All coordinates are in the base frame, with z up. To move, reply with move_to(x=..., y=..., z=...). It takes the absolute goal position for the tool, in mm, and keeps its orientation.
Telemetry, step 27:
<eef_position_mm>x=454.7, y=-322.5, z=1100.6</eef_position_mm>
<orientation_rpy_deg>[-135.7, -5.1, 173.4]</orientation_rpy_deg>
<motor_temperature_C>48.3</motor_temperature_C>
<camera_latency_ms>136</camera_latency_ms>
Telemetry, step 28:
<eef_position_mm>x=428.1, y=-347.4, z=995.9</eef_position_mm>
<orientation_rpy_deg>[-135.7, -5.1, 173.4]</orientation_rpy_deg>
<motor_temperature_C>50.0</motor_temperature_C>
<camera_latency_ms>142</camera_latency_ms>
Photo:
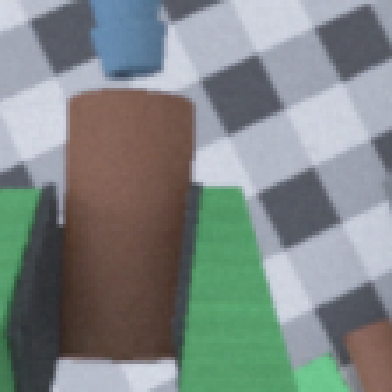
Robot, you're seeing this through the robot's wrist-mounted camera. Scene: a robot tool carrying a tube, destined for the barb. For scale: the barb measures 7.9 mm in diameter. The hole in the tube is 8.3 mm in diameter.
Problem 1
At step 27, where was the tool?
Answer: x=454.7, y=-322.5, z=1100.6
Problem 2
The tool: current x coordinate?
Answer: 428.1 mm
